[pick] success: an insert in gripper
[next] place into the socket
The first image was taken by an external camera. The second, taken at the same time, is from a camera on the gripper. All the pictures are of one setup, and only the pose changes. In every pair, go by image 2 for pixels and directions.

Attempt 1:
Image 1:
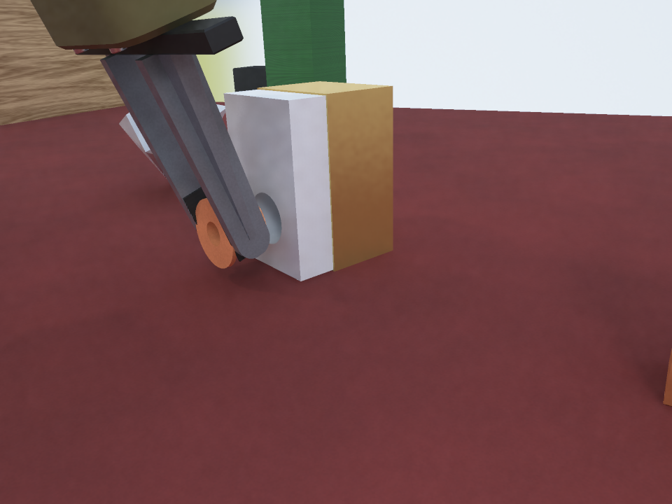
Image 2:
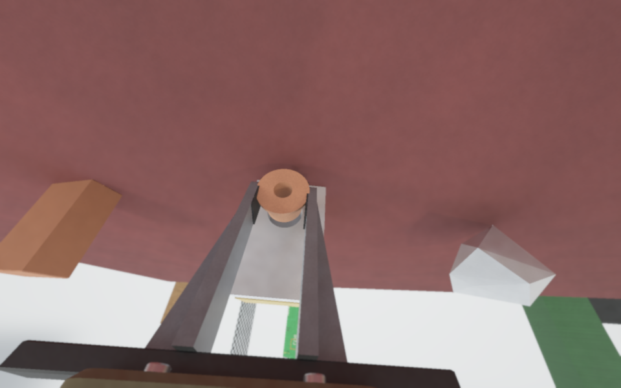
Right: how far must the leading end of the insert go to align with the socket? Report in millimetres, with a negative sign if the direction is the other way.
0.0

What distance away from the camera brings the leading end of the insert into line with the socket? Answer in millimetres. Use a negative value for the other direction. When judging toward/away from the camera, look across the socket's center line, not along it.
0.0
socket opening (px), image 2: [285, 211]

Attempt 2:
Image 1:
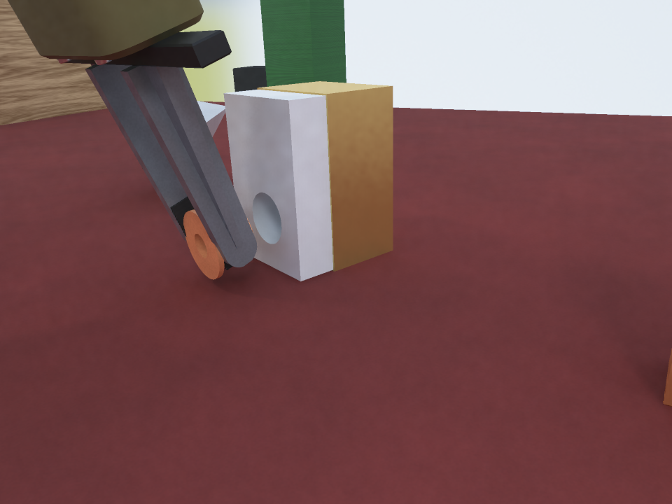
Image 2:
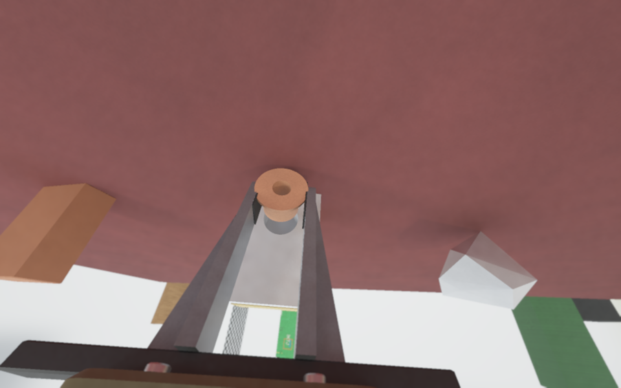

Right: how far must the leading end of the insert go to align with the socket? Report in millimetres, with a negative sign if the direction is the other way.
-0.2

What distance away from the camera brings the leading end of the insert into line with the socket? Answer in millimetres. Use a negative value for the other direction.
-2.0
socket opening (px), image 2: [281, 218]

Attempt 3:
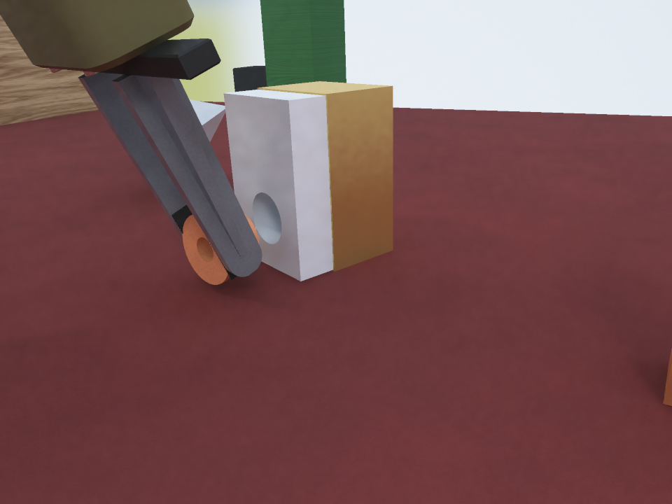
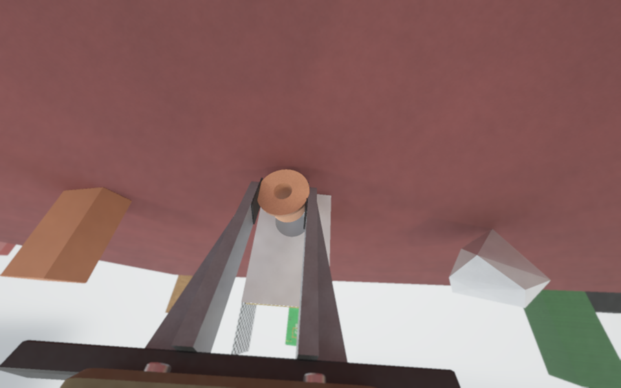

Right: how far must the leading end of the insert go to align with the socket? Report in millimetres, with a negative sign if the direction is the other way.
1.9

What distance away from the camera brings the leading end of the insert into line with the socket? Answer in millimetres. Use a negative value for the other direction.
-3.7
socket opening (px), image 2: [292, 220]

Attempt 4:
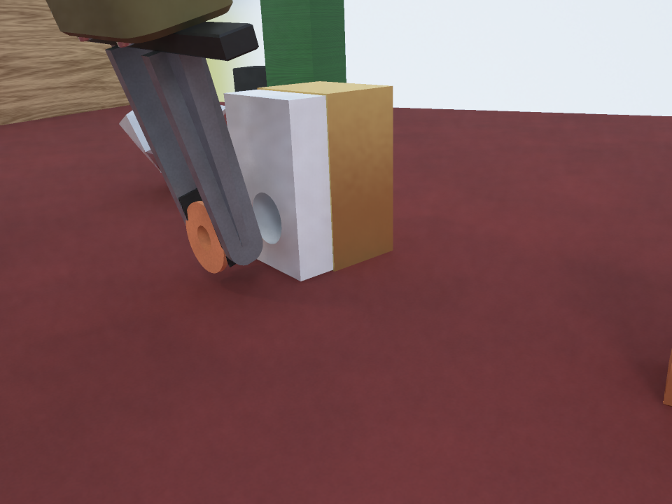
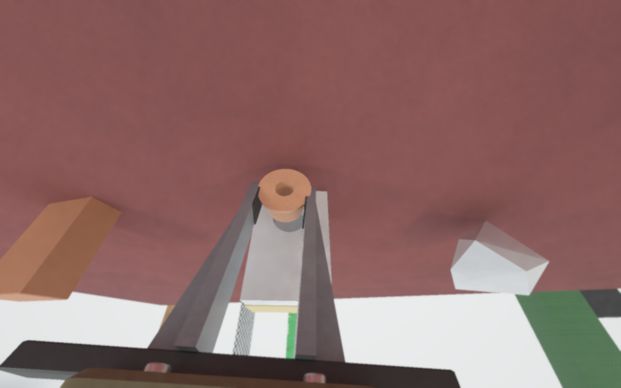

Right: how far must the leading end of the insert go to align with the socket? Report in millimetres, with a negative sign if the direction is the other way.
2.0

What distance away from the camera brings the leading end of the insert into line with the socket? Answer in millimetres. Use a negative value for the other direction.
0.1
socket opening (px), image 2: [289, 216]

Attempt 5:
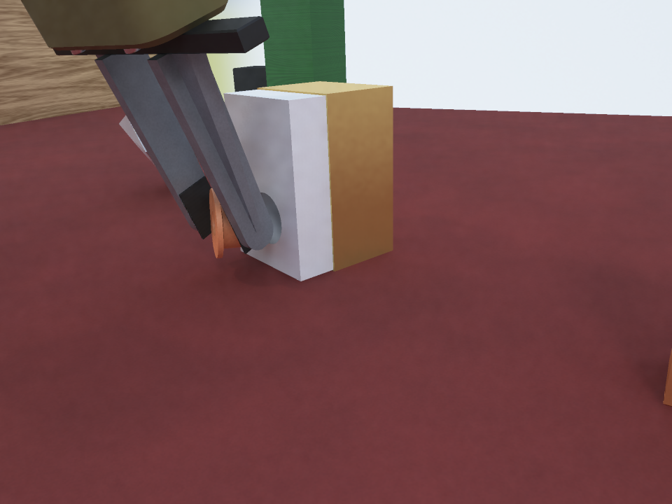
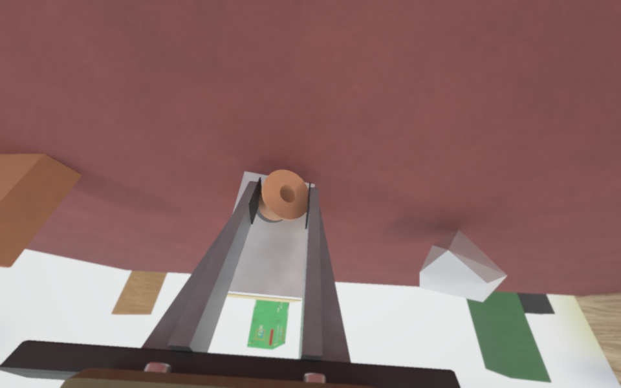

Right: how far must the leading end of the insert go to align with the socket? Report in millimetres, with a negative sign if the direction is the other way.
-0.3

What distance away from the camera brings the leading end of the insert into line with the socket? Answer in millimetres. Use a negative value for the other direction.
0.1
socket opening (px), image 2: [273, 206]

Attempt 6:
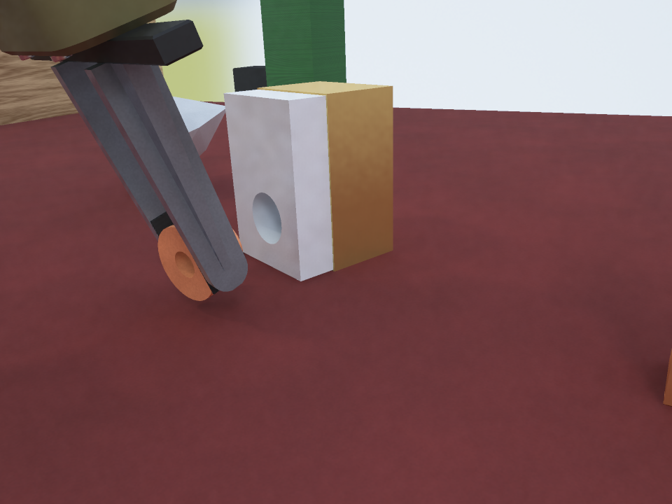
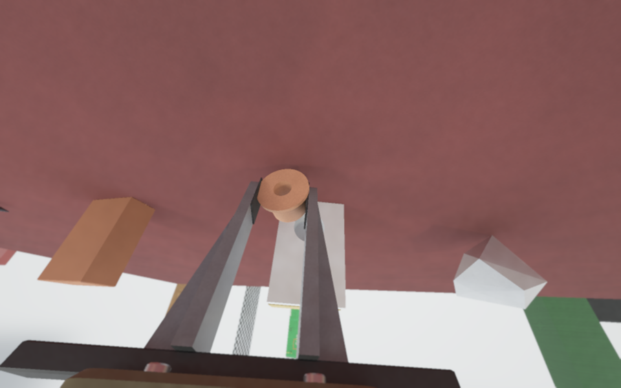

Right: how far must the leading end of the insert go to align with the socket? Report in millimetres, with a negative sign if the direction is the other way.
13.3

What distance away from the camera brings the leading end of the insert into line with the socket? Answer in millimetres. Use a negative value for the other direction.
-0.2
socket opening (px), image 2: [309, 227]
